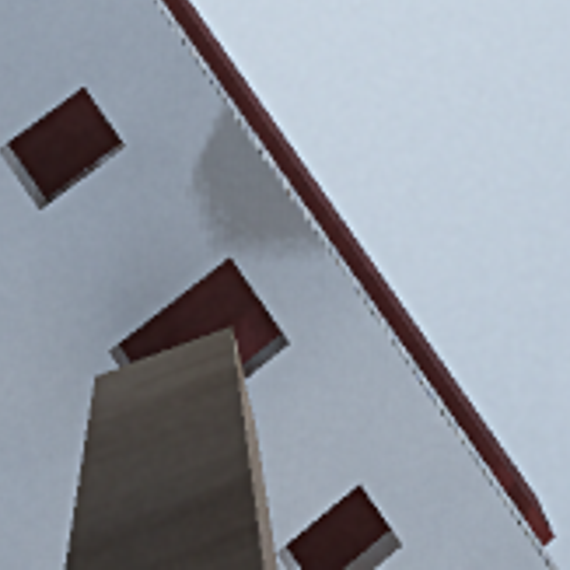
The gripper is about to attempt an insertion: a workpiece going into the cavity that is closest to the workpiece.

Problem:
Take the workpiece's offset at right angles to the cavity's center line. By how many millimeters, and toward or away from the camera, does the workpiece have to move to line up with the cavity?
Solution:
4.0 mm toward the camera.

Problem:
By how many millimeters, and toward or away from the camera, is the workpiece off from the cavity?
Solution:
4.0 mm away from the camera.

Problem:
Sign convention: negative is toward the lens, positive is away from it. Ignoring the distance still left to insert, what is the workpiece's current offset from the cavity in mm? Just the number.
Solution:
4.0

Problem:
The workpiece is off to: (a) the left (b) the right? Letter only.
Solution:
a

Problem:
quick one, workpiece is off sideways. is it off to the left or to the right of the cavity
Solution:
to the left

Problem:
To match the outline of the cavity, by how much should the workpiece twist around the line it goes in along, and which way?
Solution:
Anticlockwise, 20.7°.

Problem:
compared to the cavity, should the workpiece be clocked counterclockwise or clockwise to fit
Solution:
counterclockwise

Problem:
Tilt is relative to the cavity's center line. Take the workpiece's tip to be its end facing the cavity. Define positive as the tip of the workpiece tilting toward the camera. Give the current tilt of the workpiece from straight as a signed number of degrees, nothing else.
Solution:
-4.3

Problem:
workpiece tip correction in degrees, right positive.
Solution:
3.2

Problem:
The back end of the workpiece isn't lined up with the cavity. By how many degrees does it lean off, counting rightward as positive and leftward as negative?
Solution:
+3.2°
